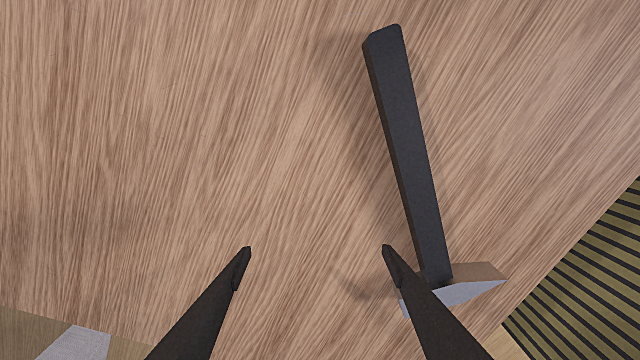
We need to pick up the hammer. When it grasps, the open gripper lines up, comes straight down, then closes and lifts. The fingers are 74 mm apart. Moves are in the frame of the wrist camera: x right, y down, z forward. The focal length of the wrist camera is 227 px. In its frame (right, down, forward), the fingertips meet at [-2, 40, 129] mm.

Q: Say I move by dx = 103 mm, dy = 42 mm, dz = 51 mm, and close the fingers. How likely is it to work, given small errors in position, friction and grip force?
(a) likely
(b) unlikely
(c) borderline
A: c

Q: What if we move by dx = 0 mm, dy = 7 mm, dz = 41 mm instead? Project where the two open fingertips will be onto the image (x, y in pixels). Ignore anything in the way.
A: [268, 242] and [366, 241]

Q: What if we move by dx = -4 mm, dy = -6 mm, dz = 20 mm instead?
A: [254, 231] and [367, 229]

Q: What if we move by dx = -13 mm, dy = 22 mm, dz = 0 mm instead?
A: [228, 289] and [358, 287]
